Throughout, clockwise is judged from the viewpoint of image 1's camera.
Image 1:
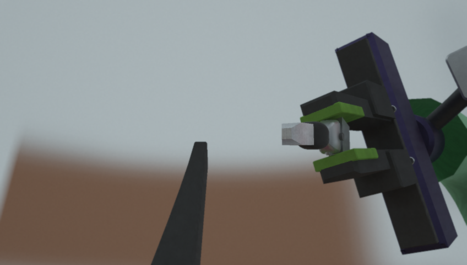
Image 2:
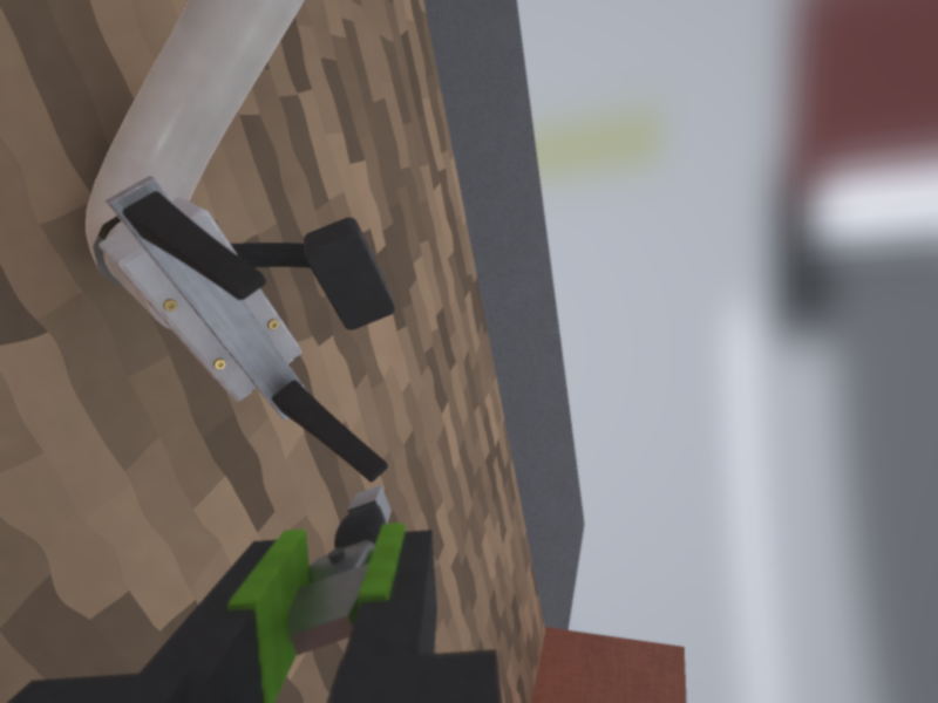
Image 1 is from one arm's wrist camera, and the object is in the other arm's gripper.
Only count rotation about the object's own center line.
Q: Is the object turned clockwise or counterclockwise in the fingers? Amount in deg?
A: clockwise, 16°
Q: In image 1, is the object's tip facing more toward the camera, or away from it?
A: toward
